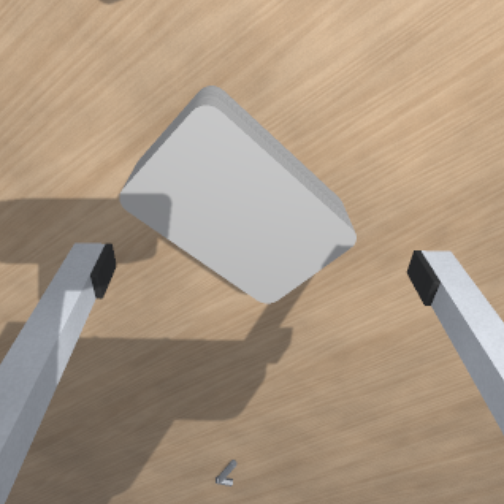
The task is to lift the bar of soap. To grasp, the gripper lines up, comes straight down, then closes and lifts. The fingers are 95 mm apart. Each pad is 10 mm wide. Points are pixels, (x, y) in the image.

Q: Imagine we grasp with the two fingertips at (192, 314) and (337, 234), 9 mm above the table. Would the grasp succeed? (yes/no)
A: no
